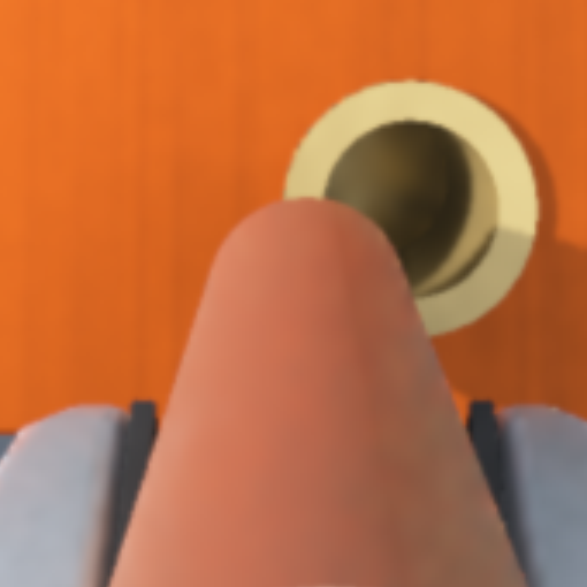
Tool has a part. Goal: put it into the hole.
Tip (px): [306, 296]
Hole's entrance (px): [410, 208]
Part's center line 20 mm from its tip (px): [309, 378]
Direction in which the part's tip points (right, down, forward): [-0.01, 0.05, 1.00]

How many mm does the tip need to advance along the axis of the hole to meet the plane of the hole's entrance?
Hard to tell from nearly end-on: roughly 6 to 17 mm. A side view would settle it.
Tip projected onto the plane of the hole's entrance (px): [298, 268]

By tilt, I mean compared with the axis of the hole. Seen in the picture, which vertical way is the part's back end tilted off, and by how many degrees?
Down, 2°

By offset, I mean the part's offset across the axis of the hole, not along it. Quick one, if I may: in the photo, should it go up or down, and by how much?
Up, 3.3 mm

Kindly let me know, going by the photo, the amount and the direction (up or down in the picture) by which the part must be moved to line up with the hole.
Up, 3.3 mm

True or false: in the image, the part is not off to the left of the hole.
False

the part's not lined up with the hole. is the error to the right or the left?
to the left

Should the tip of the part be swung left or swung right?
It should be swung left.
